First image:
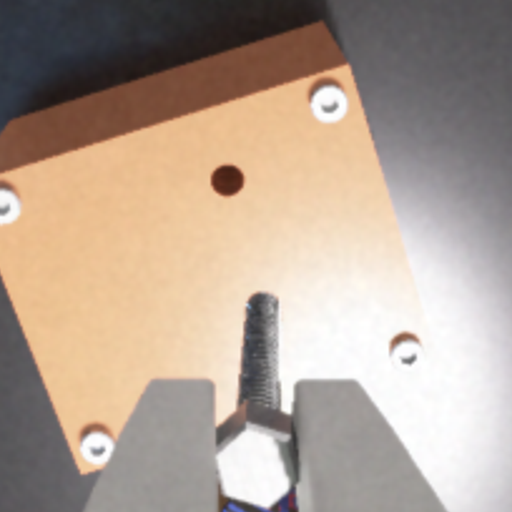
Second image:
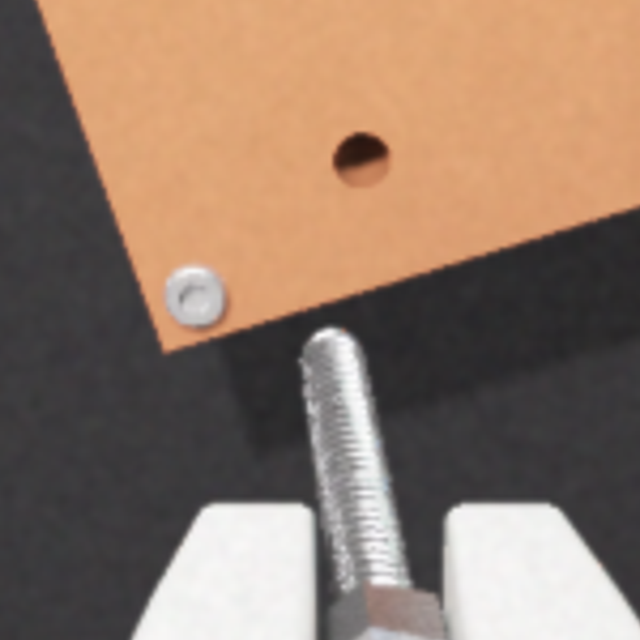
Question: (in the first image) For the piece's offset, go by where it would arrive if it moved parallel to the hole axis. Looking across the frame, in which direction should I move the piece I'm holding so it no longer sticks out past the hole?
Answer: To the left.

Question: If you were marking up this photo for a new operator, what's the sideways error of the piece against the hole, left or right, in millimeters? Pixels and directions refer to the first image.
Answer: Right, 4 mm

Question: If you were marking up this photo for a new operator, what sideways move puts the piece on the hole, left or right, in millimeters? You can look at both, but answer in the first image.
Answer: Left, 4 mm

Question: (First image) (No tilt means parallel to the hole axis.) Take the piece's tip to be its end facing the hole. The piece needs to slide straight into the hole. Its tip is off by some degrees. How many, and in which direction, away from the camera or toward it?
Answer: 5 degrees, away from the camera.

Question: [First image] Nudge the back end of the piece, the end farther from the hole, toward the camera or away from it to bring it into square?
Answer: Away from it

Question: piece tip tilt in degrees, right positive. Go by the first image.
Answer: 4

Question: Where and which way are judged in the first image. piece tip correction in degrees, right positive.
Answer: -4

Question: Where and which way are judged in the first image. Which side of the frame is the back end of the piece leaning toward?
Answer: Left
